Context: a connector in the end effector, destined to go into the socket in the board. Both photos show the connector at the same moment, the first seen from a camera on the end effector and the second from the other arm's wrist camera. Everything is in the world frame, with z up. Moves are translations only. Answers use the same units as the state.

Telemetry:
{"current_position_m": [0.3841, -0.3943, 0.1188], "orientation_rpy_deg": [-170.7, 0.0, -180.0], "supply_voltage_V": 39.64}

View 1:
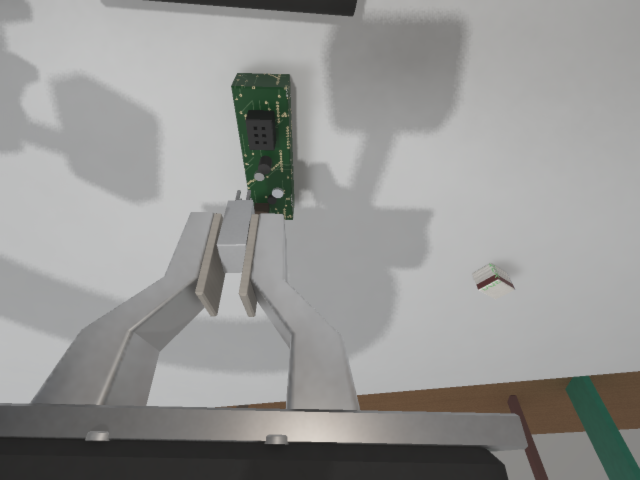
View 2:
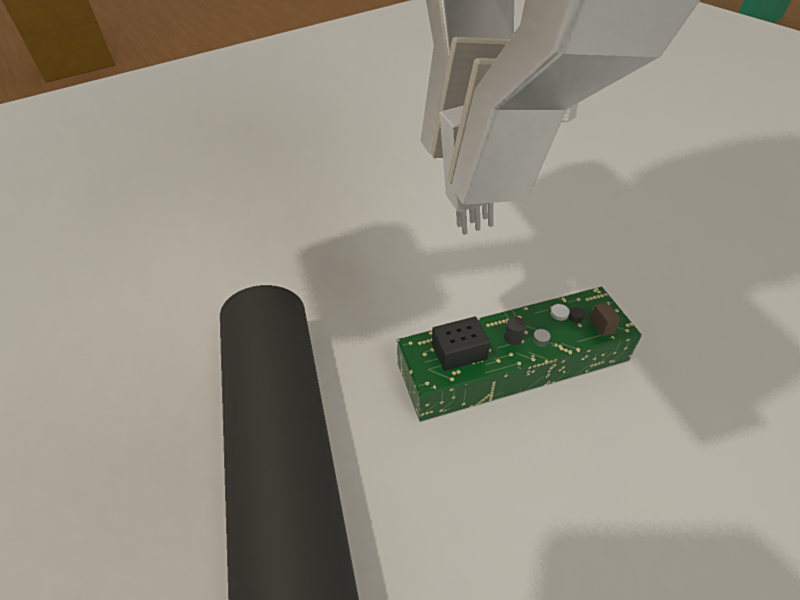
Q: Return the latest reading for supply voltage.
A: 39.64 V
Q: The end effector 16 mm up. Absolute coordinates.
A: [0.3841, -0.3943, 0.1348]
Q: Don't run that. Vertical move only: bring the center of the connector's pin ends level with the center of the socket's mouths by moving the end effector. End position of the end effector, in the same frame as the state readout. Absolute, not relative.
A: [0.3841, -0.3943, 0.0764]
